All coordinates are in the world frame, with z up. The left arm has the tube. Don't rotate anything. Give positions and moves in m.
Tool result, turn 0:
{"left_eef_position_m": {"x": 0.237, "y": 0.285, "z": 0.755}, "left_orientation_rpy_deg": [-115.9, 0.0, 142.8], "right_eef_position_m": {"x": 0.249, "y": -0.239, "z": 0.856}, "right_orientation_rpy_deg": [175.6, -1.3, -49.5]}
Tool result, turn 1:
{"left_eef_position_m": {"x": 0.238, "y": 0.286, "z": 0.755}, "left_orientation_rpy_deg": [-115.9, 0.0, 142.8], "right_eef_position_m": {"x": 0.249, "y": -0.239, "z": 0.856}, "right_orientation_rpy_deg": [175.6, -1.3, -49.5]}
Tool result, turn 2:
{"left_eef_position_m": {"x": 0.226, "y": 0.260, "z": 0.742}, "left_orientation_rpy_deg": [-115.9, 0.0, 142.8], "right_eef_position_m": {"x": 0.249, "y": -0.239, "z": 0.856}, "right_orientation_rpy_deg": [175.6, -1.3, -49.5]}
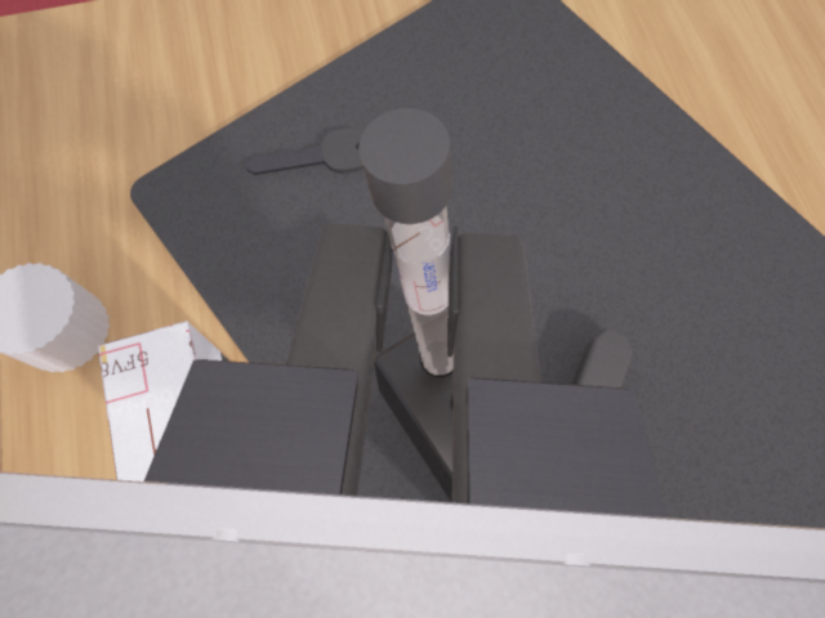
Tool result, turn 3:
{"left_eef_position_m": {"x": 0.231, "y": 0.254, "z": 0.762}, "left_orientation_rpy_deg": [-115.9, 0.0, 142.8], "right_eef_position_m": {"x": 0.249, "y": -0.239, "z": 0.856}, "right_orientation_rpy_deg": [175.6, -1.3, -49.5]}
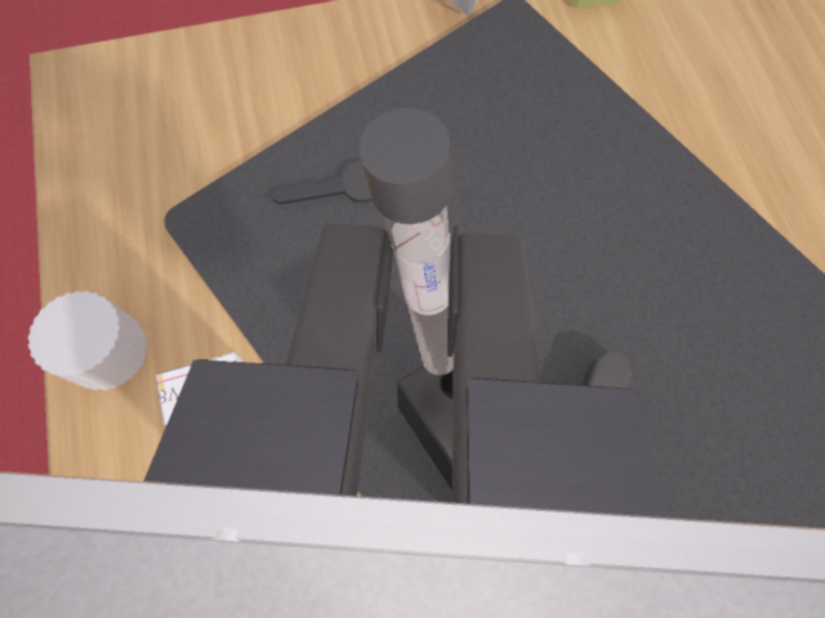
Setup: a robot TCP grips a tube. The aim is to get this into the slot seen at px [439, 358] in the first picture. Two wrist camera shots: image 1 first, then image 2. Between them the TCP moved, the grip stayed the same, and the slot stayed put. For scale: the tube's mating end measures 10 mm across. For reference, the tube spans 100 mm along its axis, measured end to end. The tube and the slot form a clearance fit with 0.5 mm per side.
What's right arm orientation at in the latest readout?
[175.6, -1.3, -49.5]
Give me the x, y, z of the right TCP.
{"x": 0.249, "y": -0.239, "z": 0.856}
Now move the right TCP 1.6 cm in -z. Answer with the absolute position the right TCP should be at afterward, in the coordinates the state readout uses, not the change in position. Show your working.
Now at {"x": 0.249, "y": -0.239, "z": 0.856}
Move by {"x": 0.000, "y": 0.000, "z": -0.016}
x: 0.249 + 0.000 = 0.249
y: -0.239 + 0.000 = -0.239
z: 0.856 - 0.016 = 0.840
=> {"x": 0.249, "y": -0.239, "z": 0.840}
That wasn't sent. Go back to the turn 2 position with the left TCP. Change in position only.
{"x": -0.005, "y": 0.006, "z": -0.020}
